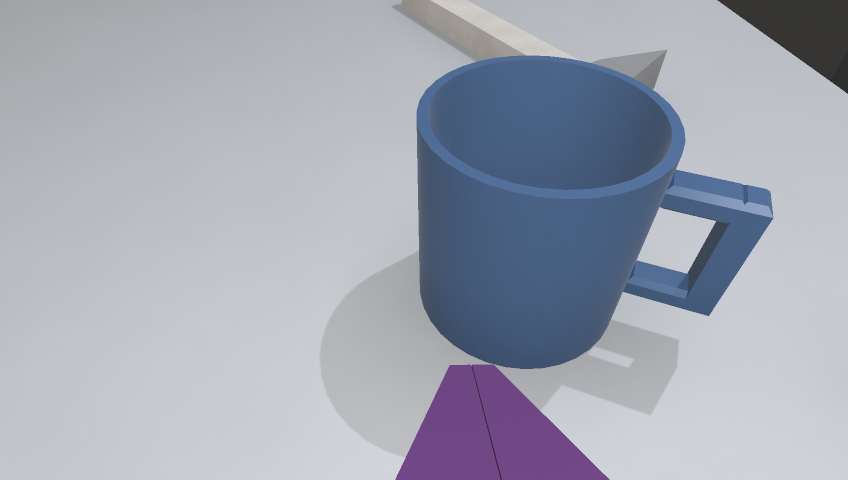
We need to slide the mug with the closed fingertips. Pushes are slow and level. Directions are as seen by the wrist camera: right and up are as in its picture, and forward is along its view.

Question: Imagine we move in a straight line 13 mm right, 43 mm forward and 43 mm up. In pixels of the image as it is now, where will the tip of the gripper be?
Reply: [501, 207]

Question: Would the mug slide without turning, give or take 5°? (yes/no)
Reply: no

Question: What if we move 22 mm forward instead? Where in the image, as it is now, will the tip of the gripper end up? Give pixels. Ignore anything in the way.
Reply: [462, 370]

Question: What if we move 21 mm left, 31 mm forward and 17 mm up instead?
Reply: [383, 298]

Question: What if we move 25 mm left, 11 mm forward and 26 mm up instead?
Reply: [359, 271]

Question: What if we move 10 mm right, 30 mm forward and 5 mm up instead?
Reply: [498, 343]
